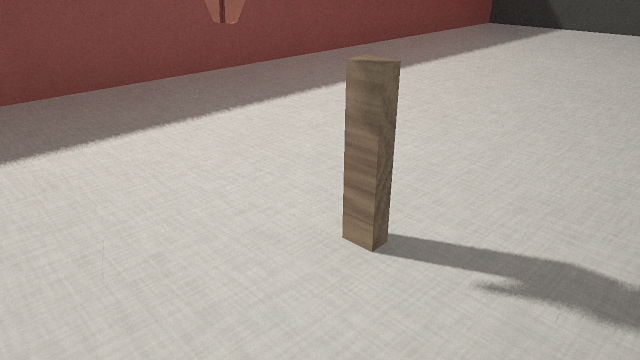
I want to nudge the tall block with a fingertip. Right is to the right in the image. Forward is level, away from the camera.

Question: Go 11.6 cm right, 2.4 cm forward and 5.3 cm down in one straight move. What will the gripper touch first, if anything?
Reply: The tall block
